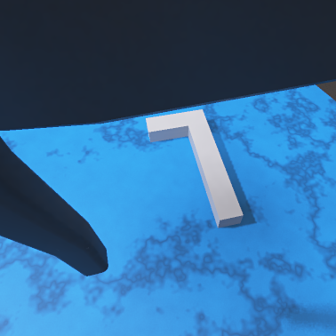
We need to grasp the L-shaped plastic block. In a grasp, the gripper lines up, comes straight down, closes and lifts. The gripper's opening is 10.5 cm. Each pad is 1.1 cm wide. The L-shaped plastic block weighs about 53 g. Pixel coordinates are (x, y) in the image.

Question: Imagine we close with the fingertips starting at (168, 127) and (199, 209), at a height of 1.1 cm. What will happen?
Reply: A finger hits the L-shaped plastic block on the way in.
